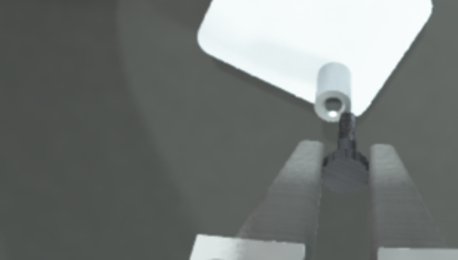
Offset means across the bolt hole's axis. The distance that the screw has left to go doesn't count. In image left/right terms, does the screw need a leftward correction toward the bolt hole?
Yes
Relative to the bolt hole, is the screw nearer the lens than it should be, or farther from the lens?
Farther
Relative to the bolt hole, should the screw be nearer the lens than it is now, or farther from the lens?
Nearer
